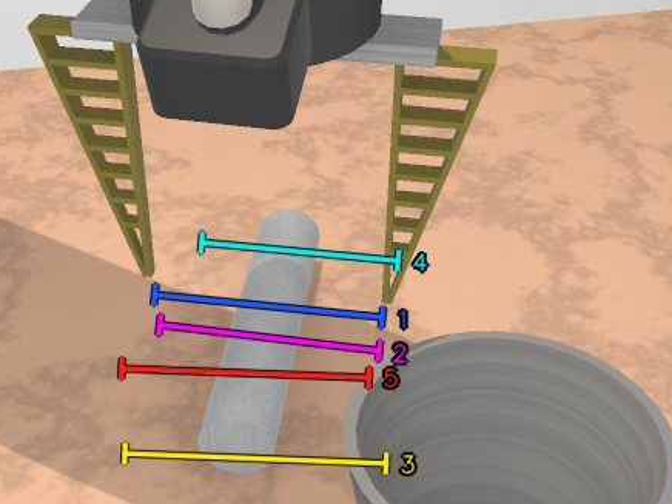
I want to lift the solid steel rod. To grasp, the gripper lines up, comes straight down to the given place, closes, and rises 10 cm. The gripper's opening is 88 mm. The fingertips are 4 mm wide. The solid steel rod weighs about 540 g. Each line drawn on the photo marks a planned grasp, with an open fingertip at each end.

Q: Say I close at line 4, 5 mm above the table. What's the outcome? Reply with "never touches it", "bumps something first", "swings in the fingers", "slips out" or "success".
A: swings in the fingers
